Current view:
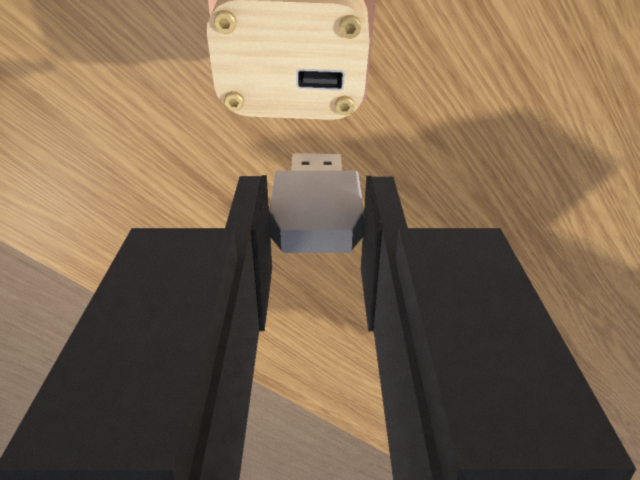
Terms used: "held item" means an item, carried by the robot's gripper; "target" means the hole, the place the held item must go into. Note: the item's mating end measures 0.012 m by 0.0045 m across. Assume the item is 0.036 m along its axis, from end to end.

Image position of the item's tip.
(316, 161)
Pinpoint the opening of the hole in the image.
(320, 79)
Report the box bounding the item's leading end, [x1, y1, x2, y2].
[292, 153, 340, 169]
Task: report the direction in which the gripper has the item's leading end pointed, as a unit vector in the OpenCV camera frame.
[-0.01, -0.56, 0.83]
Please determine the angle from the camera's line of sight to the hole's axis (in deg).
29
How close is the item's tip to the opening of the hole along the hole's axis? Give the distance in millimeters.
31.6 mm
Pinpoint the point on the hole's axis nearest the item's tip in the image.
(316, 146)
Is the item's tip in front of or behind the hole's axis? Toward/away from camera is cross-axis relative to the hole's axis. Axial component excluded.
behind
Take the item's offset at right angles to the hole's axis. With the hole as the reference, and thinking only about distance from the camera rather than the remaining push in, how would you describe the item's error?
Further from the camera than the target
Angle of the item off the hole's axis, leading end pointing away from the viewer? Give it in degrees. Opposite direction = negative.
13
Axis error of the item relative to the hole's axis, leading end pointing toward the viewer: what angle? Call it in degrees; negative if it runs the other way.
-13
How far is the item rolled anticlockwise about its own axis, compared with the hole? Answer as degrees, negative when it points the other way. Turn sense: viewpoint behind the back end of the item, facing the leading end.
1
